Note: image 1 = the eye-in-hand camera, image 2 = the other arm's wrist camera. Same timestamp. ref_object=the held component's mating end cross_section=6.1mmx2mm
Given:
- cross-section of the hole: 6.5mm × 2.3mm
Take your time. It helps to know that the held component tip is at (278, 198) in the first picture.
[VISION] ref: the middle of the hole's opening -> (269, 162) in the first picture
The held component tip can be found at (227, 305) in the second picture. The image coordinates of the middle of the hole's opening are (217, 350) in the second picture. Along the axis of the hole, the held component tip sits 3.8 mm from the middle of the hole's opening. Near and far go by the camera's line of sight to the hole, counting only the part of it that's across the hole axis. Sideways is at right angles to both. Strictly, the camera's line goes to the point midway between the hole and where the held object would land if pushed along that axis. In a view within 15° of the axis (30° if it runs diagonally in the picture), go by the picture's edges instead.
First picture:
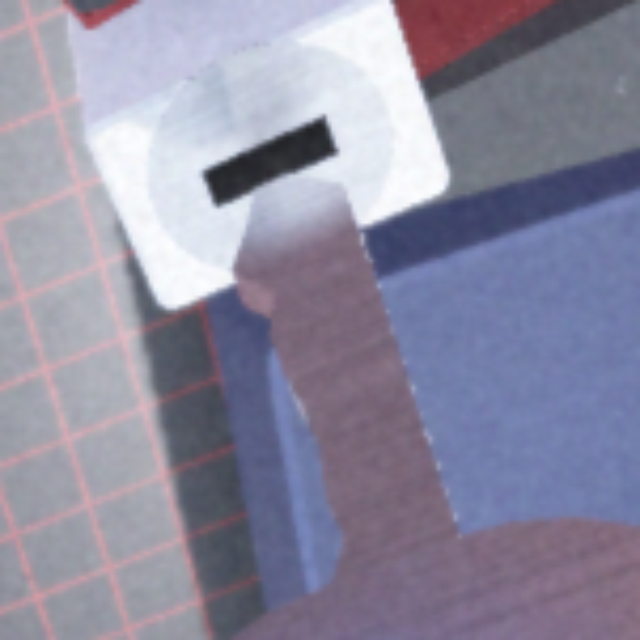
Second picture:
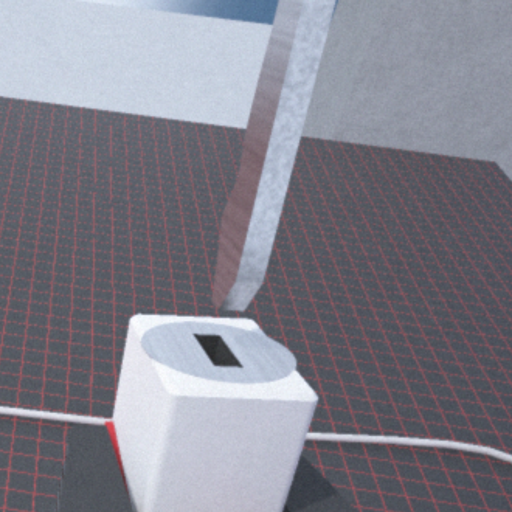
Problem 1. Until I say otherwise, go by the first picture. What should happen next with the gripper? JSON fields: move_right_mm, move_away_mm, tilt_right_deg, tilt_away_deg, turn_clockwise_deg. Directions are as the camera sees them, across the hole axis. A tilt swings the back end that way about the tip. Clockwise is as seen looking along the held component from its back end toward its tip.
{"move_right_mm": 0.0, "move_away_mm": 0.0, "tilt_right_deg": 0, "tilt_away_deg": 0, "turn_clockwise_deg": 0}
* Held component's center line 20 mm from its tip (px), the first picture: (343, 425)
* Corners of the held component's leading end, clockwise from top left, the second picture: (211, 301), (236, 302), (243, 310), (218, 309)
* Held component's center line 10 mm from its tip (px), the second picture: (259, 174)
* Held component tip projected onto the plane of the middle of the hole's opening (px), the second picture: (216, 350)
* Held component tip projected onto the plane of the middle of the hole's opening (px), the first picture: (268, 162)
